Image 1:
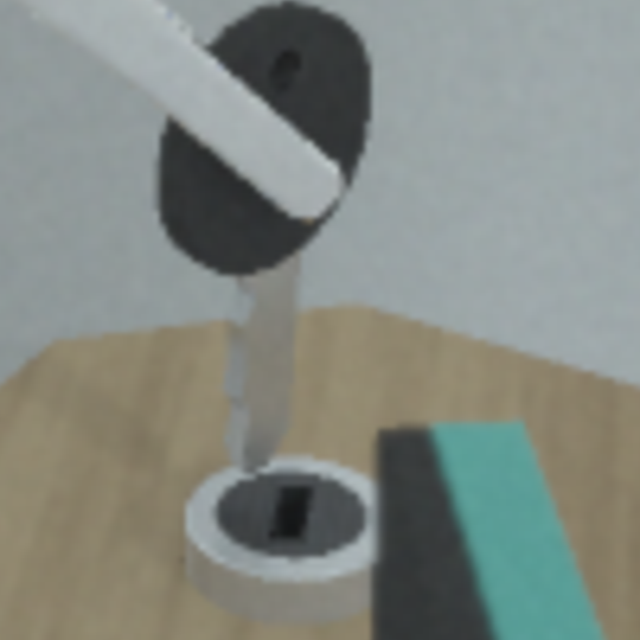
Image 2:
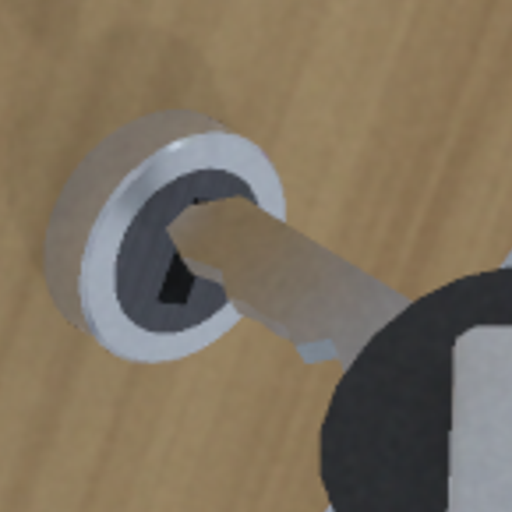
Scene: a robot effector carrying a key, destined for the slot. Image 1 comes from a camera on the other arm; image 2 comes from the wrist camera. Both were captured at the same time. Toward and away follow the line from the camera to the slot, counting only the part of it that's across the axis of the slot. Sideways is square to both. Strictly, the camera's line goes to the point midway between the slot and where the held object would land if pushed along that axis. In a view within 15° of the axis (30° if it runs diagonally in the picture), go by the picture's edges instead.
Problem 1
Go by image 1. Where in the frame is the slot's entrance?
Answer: x=291, y=513
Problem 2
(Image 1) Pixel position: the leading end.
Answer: x=249, y=465
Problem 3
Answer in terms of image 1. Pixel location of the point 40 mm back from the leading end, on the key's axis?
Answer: x=269, y=80
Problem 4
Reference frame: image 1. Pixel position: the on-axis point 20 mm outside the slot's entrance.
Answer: x=294, y=326
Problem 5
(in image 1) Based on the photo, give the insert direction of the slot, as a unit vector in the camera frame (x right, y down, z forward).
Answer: [0.03, 0.91, 0.42]
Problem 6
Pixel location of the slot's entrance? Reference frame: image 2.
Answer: x=189, y=251
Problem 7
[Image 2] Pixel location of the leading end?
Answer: x=184, y=226
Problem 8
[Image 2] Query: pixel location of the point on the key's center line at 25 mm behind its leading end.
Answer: x=408, y=370
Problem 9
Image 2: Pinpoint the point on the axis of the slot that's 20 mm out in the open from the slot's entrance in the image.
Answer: x=354, y=362
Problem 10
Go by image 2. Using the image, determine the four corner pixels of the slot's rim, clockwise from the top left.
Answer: x=193, y=197, x=223, y=201, x=185, y=304, x=155, y=302
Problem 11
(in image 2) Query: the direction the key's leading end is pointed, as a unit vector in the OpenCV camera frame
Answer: [-0.72, -0.41, 0.57]
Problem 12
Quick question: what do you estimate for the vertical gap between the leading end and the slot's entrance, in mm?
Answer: 2.9 mm
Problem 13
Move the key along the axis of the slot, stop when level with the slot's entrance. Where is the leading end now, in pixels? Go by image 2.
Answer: x=161, y=211
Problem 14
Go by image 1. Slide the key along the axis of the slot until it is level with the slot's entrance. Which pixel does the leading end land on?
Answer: x=249, y=491
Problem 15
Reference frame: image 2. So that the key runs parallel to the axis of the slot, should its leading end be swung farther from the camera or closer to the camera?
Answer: farther
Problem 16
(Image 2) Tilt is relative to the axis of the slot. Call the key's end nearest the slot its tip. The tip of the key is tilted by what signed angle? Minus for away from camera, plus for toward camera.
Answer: +2°
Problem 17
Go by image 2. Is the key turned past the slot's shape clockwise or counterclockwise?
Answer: clockwise
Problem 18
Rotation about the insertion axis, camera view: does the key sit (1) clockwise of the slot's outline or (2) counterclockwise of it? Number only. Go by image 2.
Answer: 1
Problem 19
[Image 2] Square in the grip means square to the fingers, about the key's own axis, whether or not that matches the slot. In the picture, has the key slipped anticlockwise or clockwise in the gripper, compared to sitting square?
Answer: anticlockwise
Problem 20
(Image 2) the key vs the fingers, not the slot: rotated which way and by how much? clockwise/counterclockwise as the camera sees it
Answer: counterclockwise, 24°
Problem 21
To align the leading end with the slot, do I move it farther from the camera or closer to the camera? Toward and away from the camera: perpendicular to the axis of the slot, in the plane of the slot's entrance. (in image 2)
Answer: farther
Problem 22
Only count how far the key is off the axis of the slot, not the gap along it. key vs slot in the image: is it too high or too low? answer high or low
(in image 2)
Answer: high
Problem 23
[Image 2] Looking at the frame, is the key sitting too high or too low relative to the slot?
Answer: Too high
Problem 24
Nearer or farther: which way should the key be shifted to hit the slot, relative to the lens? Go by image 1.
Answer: Nearer
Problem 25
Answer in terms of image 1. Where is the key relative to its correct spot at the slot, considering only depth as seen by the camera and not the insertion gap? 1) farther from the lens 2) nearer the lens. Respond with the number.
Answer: 1
